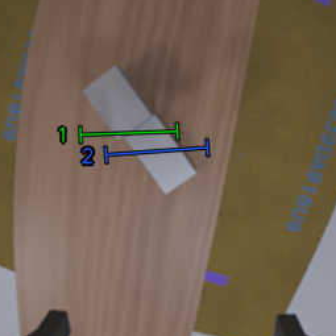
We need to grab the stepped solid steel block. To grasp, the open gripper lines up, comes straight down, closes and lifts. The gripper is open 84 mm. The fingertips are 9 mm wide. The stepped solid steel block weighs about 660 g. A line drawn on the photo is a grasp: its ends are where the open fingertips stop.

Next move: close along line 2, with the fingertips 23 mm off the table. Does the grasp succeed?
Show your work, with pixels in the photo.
Open fingertips: [106, 154] and [207, 147]
Way in: clear.
Between the pads: nothing. They close 8 mm to the side of it.
Answer: No
